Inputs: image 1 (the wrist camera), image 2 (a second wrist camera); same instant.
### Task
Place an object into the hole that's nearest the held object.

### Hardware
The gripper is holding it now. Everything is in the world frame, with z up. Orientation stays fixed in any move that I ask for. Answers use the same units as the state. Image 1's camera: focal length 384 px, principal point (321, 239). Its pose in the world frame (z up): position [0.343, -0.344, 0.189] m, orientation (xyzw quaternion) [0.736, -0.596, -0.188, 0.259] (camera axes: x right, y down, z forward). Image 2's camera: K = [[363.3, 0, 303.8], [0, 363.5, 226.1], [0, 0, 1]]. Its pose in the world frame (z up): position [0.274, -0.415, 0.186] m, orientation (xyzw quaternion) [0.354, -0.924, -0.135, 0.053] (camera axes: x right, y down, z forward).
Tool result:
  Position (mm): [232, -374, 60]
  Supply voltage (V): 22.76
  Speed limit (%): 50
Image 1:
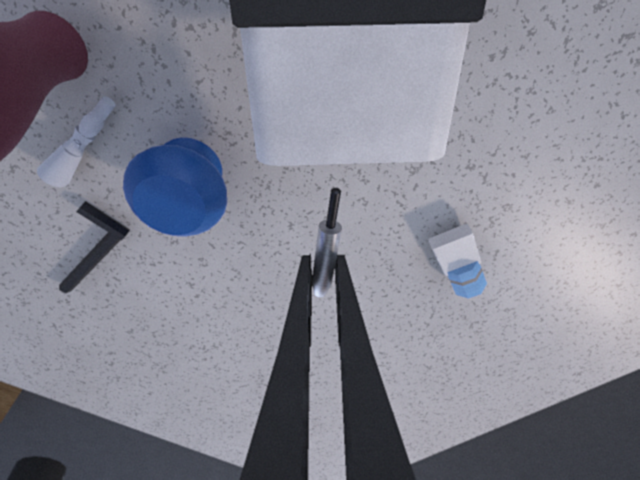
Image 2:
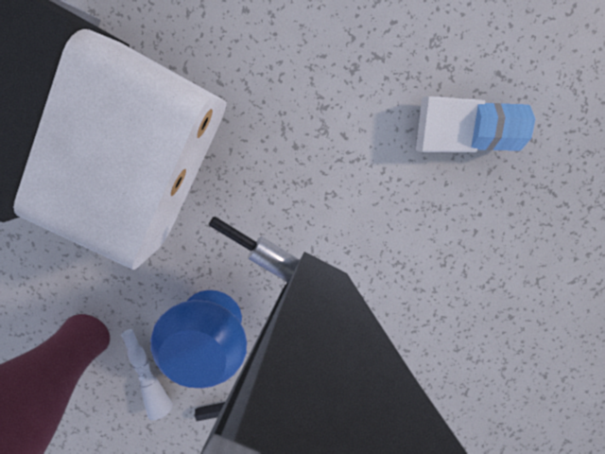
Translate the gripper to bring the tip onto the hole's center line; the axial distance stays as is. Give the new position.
[233, -380, 58]
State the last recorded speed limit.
50%
